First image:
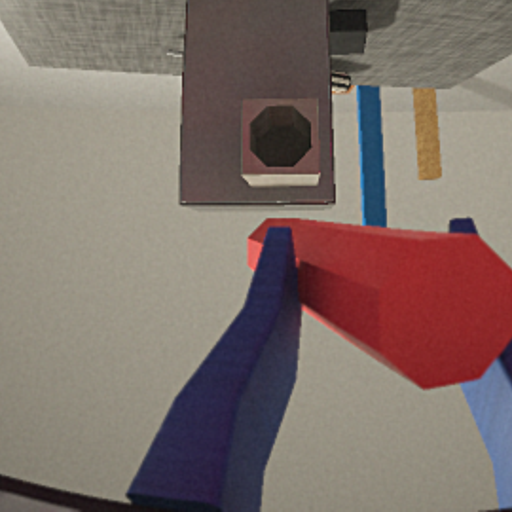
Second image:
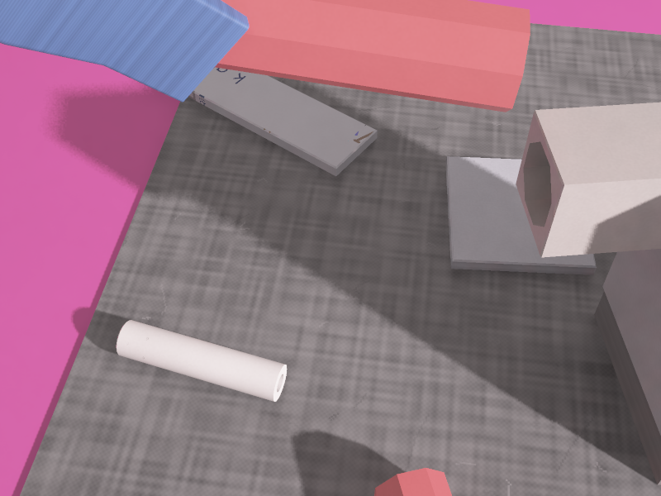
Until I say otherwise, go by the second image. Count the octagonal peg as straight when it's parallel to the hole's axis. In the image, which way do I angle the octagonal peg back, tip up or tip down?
Tip up

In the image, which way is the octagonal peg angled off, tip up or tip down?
Tip down

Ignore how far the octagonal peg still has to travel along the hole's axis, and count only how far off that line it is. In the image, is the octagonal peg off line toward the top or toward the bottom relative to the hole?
Toward the top

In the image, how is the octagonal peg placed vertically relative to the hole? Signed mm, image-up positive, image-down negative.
+28 mm

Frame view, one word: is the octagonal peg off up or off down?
up

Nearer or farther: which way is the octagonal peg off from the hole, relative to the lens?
Nearer

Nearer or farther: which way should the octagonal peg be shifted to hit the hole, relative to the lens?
Farther

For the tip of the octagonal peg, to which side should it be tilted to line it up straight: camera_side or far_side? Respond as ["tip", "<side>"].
["tip", "far_side"]

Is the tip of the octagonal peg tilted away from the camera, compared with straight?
No
